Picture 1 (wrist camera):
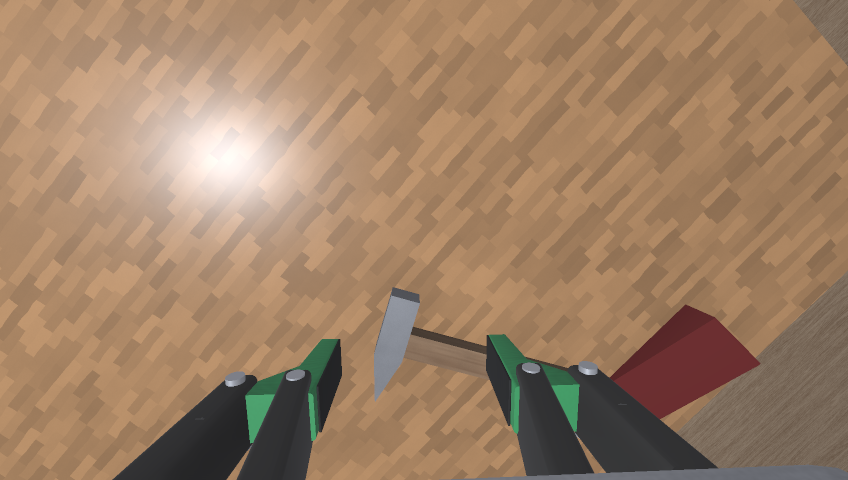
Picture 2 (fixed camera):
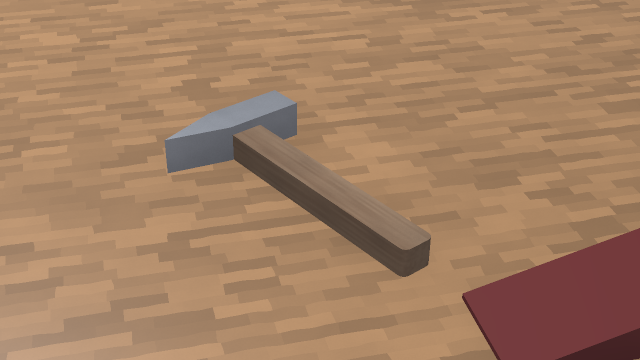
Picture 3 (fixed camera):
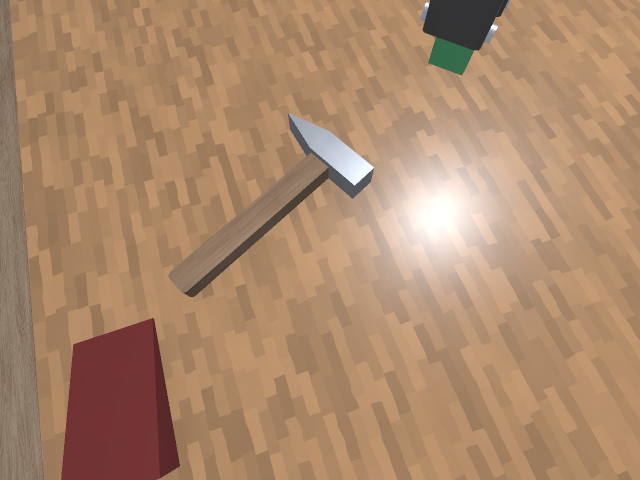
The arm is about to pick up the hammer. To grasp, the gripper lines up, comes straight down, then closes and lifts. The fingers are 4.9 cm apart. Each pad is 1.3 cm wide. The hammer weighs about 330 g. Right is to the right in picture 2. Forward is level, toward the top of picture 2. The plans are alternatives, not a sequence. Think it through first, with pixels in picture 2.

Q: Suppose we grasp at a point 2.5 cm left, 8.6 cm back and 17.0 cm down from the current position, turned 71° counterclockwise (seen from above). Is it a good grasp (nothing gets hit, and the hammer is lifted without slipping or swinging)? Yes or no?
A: Open fingertips: (243, 181) and (310, 156)
Their height above the table: 0.7 cm
Way in: clear.
The fingers overlap it by 1.0 cm from their tips.
Width at the pads: 2.0 cm
Once gripped, the pads press on it head-on.
Weight: about 330 g
Center of mass: (247, 135), 3.8 cm horizontally from the middle of where it's gripped
The pads can hold that.
Answer: Yes

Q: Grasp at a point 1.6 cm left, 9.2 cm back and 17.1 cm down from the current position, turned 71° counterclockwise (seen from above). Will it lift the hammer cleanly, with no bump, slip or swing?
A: Open fingertips: (258, 188) and (325, 161)
Their height above the table: 0.7 cm
Way in: clear.
The fingers overlap it by 1.1 cm from their tips.
Width at the pads: 2.0 cm
Once gripped, the pads press on it head-on.
Weight: about 330 g
Center of mass: (247, 135), 4.8 cm horizontally from the middle of where it's gripped
The pads can hold that.
Answer: Yes
